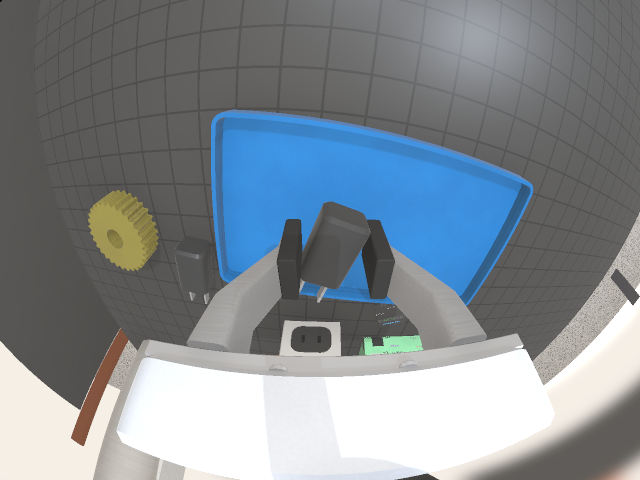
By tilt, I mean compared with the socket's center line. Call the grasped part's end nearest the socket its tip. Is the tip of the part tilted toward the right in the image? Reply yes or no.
no

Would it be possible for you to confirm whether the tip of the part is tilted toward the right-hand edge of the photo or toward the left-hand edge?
It is tilted toward the left-hand edge.

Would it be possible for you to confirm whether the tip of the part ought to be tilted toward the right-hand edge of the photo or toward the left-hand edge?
It ought to be tilted toward the right-hand edge.

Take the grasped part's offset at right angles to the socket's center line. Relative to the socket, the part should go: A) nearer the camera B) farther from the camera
B

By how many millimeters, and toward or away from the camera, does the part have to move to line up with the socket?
12 mm away from the camera.

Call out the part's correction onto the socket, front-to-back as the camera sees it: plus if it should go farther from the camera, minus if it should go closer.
+12 mm
